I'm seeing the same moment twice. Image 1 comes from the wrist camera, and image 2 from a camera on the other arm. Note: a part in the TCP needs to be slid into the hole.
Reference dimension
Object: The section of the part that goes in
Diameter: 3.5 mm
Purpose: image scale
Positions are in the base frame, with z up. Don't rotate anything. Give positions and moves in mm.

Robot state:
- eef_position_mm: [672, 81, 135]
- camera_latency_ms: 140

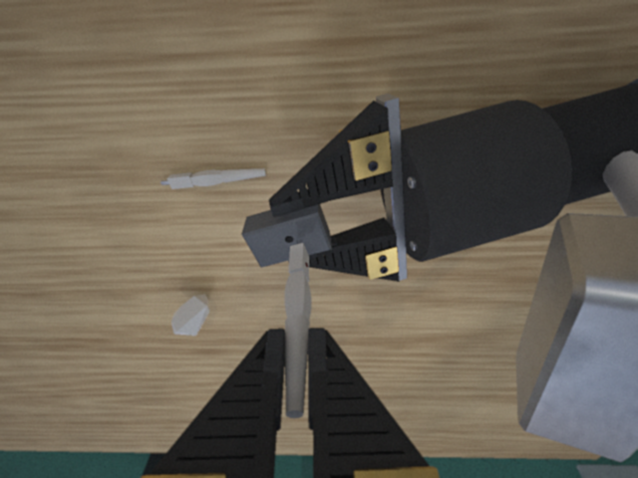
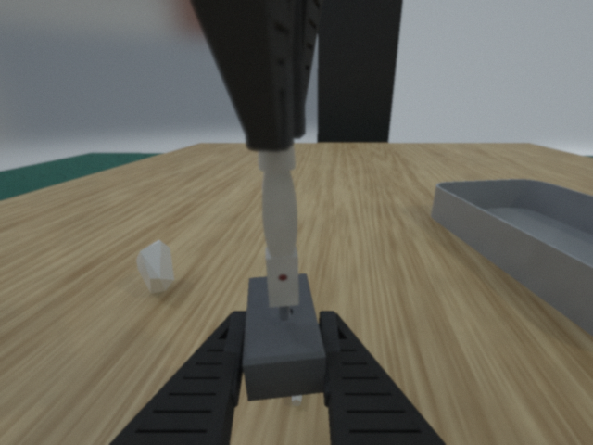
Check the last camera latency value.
140 ms
